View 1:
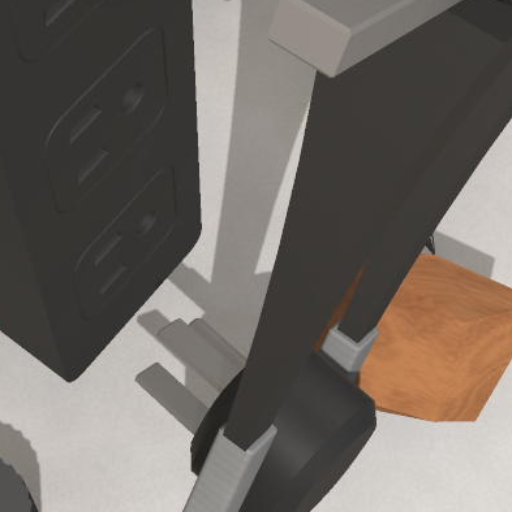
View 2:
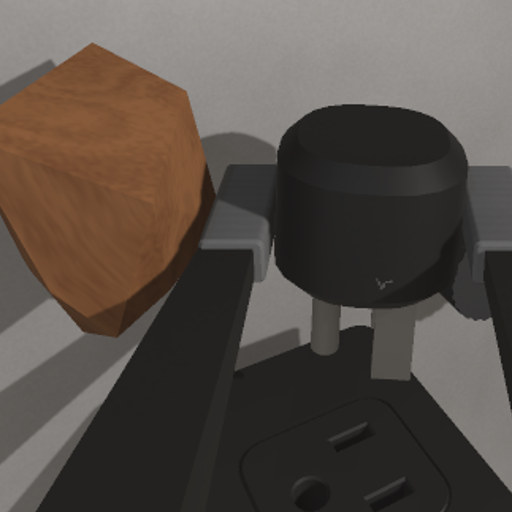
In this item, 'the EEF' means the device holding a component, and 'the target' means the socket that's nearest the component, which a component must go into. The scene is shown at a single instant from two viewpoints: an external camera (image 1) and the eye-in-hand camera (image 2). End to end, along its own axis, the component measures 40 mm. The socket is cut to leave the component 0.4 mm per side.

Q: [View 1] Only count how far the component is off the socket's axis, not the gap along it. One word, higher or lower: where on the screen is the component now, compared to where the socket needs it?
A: lower
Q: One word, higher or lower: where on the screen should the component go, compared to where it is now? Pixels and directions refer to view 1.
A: higher
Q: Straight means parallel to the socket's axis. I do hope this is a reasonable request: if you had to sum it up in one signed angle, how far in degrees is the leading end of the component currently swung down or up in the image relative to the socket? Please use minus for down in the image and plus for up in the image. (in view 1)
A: +5.8°
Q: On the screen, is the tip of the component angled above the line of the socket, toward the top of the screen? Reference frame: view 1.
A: Yes
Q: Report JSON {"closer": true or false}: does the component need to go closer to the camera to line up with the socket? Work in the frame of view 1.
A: {"closer": true}
